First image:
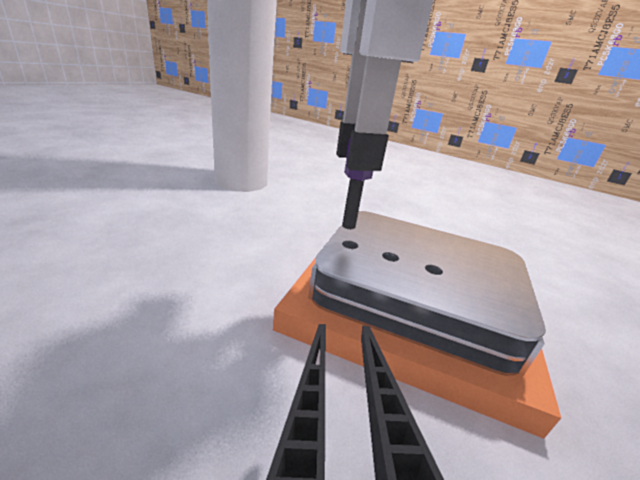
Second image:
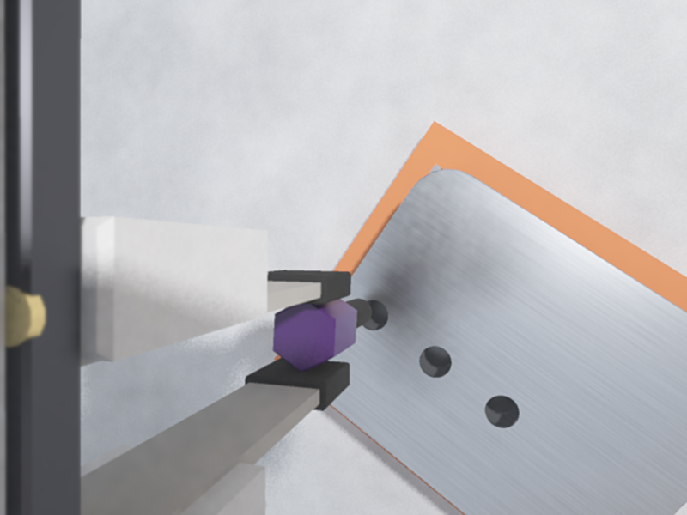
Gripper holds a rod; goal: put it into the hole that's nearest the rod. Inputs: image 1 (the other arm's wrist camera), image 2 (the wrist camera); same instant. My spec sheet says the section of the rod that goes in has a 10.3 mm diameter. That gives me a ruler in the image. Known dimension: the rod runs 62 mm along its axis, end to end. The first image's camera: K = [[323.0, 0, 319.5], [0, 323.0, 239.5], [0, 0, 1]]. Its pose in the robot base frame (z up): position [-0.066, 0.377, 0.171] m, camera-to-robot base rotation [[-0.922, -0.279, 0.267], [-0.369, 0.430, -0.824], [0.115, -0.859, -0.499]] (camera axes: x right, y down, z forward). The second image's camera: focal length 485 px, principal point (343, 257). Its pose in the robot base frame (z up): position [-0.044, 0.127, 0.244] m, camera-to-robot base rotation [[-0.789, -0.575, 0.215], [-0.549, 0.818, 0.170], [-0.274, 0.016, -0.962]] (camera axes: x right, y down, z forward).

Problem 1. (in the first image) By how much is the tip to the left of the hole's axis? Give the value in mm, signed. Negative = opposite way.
3.5

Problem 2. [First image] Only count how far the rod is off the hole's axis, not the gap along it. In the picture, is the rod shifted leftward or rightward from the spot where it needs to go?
It's shifted leftward.

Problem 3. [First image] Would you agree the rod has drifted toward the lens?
No

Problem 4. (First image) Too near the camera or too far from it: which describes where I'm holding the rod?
Too far from it.

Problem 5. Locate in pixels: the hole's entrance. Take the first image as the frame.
(350, 244)

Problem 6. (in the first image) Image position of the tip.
(348, 226)

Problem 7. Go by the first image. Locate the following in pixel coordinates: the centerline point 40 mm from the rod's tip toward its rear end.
(358, 173)

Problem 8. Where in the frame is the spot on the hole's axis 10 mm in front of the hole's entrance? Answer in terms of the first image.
(352, 233)

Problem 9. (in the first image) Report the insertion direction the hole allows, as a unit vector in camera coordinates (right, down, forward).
[-0.11, 0.86, 0.50]

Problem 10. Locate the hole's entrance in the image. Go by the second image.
(373, 315)

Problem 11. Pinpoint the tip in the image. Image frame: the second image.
(359, 311)

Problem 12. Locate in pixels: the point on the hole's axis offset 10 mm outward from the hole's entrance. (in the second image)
(367, 318)

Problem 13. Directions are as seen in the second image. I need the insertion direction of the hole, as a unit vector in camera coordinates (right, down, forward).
[0.27, -0.02, 0.96]

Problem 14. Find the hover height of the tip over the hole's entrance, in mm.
13.4 mm

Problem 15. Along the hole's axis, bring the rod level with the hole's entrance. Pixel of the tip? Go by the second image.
(366, 307)

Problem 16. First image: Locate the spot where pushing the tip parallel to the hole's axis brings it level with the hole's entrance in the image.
(345, 242)
